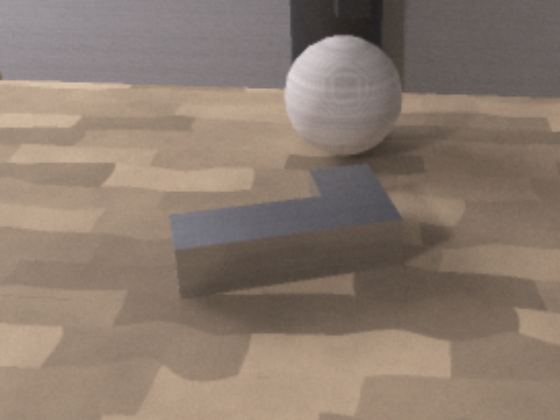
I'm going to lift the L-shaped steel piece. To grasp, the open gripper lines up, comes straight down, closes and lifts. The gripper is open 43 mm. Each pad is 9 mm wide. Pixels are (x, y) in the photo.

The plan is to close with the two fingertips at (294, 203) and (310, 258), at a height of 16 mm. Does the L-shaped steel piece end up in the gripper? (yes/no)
yes
